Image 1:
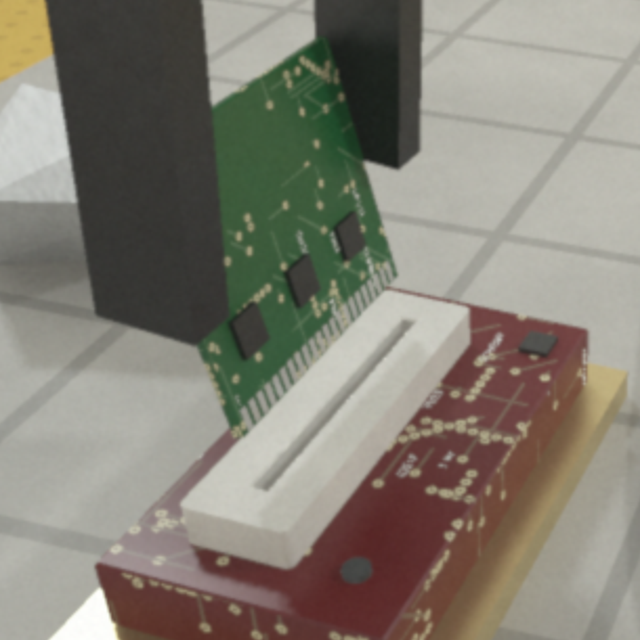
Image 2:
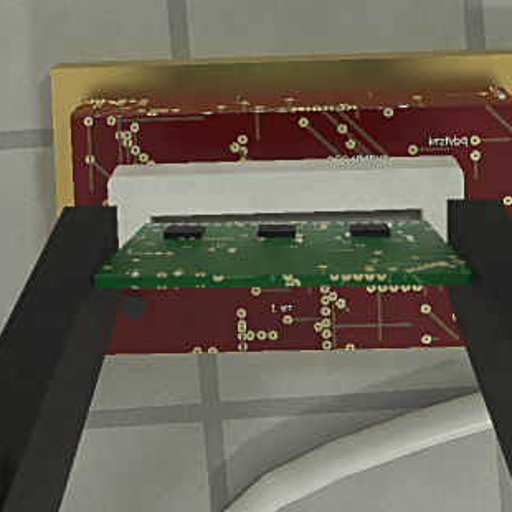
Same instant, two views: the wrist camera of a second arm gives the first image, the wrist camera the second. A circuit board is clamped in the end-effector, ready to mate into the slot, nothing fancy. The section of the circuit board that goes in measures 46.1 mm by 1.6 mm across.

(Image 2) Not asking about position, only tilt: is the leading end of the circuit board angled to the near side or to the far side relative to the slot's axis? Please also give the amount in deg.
Far side, 12 degrees

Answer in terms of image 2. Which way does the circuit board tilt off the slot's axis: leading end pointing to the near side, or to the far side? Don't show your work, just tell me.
Far side

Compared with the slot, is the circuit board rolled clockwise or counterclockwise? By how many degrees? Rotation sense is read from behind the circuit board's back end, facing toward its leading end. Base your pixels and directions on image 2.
Clockwise, 1 degree

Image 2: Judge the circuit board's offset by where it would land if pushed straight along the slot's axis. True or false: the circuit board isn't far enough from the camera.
True

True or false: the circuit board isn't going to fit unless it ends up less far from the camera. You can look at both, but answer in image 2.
False

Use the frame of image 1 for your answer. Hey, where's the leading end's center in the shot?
[324, 350]

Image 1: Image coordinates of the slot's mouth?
[341, 395]

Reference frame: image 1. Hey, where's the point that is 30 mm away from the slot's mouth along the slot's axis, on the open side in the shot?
[321, 231]

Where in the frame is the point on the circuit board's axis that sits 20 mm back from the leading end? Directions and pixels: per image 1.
[284, 236]

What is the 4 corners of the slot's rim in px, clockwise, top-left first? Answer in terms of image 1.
[402, 317], [415, 320], [267, 489], [251, 485]

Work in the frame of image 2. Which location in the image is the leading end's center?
[285, 226]

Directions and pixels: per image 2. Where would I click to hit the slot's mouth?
[286, 220]

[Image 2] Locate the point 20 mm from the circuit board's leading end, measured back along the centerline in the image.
[283, 247]

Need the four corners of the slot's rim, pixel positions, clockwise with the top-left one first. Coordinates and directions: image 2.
[150, 216], [422, 209], [422, 224], [150, 231]

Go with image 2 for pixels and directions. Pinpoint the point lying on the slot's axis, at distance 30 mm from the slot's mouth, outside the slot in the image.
[287, 295]

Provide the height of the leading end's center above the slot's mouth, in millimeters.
8.4 mm

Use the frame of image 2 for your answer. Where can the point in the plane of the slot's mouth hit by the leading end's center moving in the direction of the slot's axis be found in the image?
[284, 209]

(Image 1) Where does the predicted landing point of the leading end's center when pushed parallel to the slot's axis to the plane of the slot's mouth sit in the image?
[329, 393]

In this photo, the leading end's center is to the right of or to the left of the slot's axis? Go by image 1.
Left
